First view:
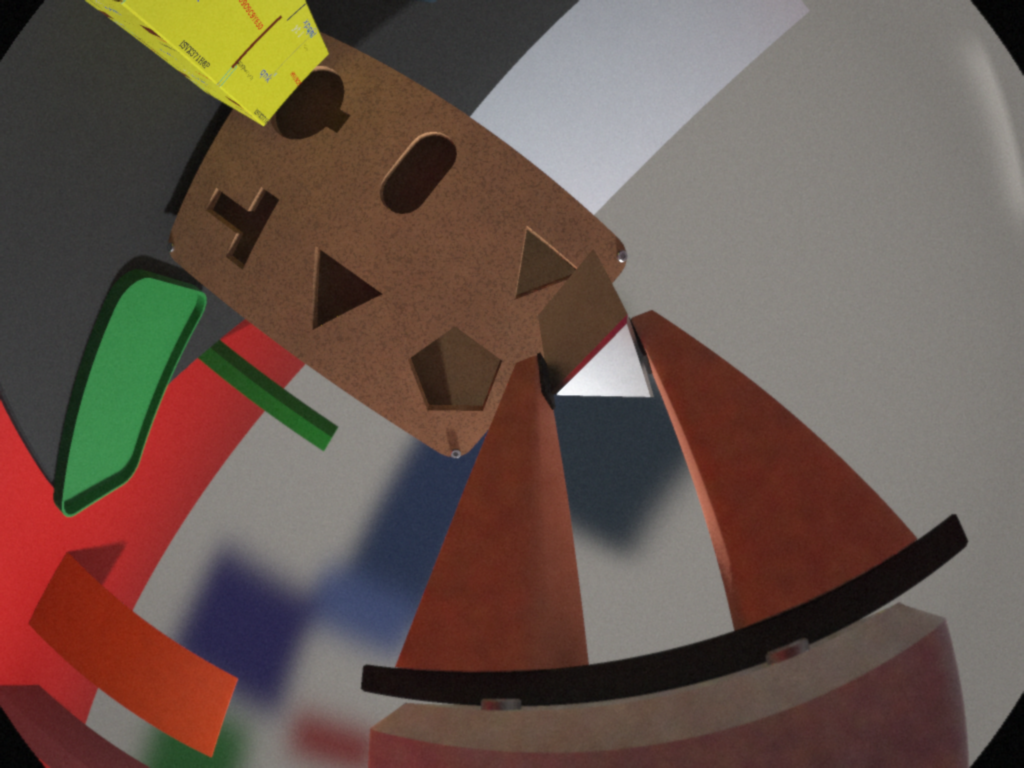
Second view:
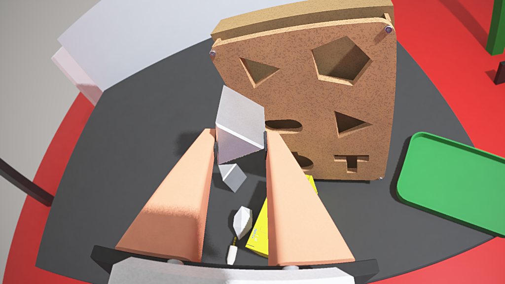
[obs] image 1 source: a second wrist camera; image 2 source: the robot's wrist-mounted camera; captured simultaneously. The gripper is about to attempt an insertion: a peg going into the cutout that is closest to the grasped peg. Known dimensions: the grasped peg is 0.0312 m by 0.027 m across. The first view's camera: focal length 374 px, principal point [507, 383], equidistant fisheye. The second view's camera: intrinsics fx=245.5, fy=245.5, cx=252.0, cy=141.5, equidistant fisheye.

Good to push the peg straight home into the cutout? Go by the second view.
Not yet. Tilt the peg's back end 8.7° left and 19.3° away from the camera, pivoting on its leading end. Twist it 23.1° counterclockwise, as seen from its back end. Move the peg 5.2 mm right and 7.7 mm away from the camera. Then slide it straight in.
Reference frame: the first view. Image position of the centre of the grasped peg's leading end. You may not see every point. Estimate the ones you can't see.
[584, 294]
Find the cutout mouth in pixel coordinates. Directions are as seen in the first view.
[541, 266]
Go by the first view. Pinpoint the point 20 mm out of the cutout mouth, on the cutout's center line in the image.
[550, 269]
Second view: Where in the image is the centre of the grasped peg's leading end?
[237, 105]
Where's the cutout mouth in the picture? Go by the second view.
[257, 71]
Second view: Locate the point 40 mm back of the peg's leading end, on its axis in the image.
[233, 144]
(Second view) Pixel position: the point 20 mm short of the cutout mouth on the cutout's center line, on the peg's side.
[251, 88]
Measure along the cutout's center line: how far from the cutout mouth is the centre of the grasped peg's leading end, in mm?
46.8 mm
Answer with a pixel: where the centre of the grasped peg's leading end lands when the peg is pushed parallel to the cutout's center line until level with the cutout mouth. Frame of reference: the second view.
[254, 62]
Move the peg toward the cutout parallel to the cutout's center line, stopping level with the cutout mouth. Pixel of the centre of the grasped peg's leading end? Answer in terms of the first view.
[556, 279]
